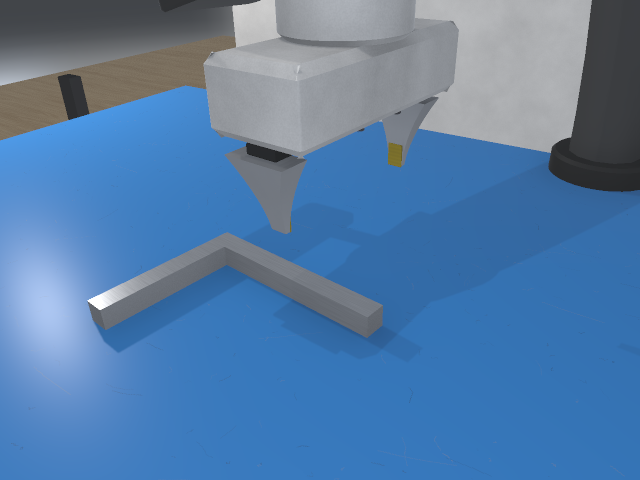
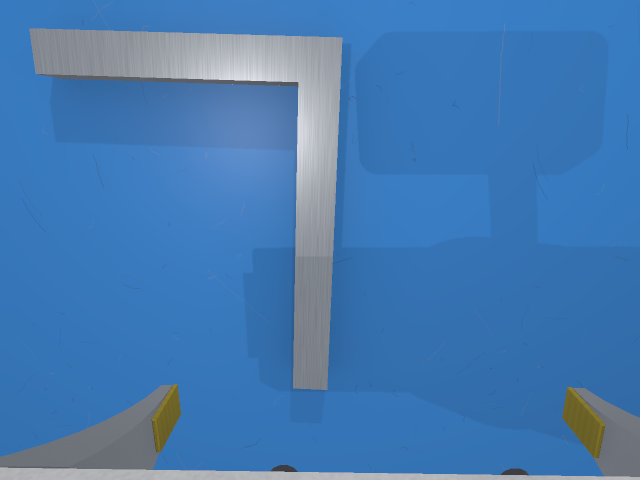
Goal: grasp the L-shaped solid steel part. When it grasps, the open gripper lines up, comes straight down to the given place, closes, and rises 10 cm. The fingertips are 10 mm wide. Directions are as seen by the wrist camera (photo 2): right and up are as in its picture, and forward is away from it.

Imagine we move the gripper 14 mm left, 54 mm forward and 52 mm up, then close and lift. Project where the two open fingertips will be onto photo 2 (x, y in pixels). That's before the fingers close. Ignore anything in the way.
(189, 222) and (448, 220)

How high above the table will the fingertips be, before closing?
6 mm

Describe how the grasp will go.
It's held firmly, and lifts cleanly.
